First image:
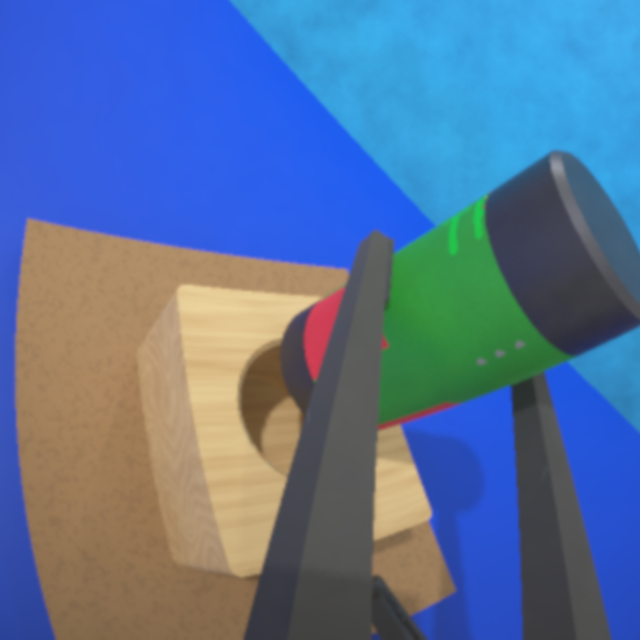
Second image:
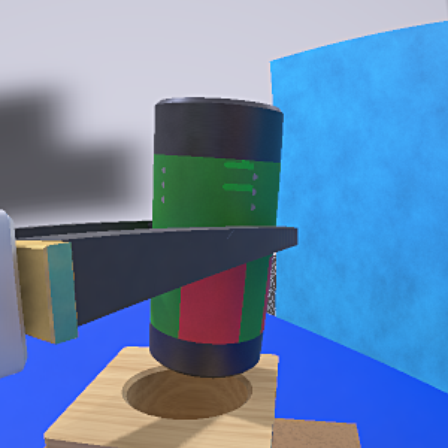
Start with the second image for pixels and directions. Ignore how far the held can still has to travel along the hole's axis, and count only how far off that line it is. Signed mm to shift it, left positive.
8.0 mm

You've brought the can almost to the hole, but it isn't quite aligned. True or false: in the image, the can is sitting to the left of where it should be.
False

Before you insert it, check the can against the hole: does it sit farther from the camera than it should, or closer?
Farther

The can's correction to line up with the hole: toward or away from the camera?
Toward

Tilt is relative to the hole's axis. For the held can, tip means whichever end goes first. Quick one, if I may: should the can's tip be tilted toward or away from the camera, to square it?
Toward

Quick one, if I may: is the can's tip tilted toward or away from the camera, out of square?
Away

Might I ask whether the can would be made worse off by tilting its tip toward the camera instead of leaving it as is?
No

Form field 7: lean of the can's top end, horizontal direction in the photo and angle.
Right, 5°

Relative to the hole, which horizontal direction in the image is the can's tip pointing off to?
Left

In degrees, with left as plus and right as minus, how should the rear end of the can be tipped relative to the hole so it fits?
+5°
